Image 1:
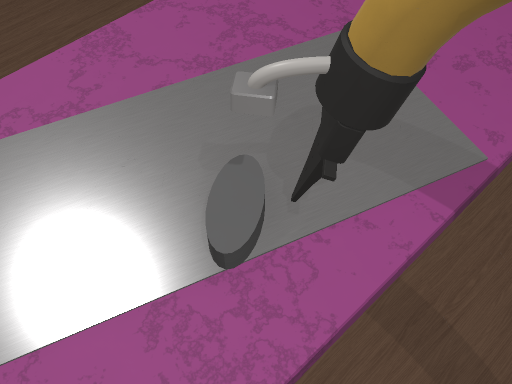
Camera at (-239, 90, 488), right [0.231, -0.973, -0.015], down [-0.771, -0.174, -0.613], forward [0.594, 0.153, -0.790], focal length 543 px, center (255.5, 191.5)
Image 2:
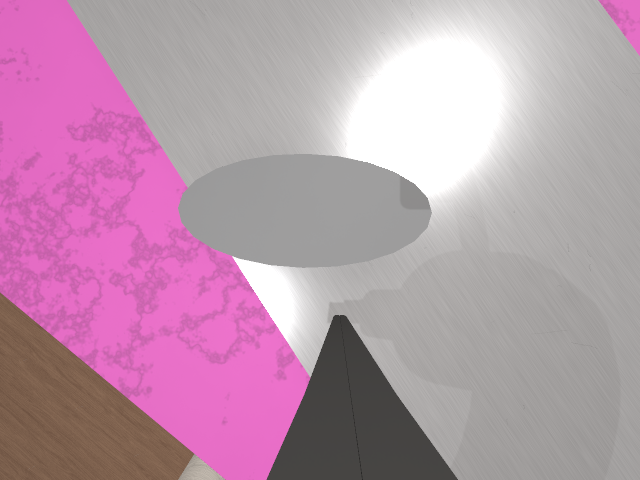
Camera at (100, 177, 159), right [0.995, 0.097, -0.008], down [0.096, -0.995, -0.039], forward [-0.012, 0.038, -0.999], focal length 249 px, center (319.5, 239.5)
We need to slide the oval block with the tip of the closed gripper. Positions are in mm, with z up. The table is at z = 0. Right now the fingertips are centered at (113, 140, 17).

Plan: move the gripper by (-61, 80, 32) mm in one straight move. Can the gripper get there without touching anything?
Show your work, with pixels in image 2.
Path of the gripper's tip: (339, 318) to (226, 145)
Height above the table: 17 mm to 48 mm
After 34 mm, a finger hits the oval block at (303, 267).
Answer: No.
